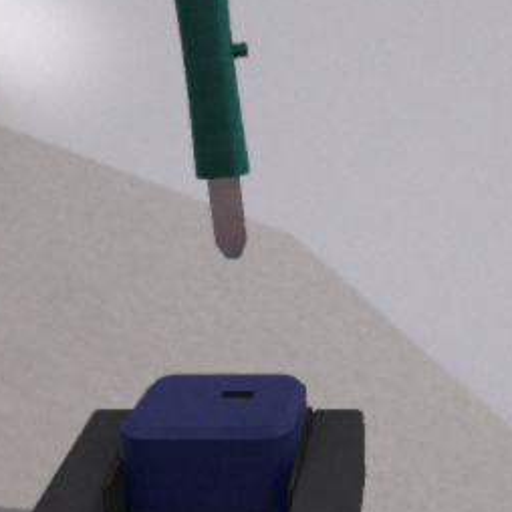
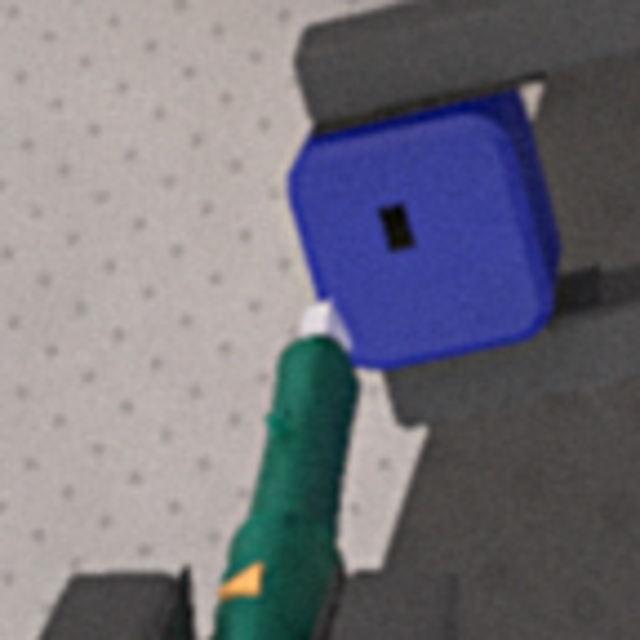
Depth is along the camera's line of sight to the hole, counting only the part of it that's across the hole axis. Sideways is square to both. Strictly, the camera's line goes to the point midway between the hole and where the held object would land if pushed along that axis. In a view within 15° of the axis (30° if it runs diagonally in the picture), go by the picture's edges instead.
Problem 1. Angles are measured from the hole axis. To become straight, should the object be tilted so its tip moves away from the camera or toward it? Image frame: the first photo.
It should be tilted so its tip moves toward the camera.
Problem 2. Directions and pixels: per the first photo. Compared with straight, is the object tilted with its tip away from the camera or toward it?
It's tilted with its tip away from the camera.
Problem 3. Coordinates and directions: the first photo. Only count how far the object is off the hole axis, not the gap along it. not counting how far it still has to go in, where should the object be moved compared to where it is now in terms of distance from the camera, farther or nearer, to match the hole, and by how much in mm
nearer, 4 mm
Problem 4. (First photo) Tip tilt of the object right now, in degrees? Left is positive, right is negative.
-4°
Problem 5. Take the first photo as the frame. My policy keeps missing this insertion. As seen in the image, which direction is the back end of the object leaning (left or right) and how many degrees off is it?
Left, 4 degrees
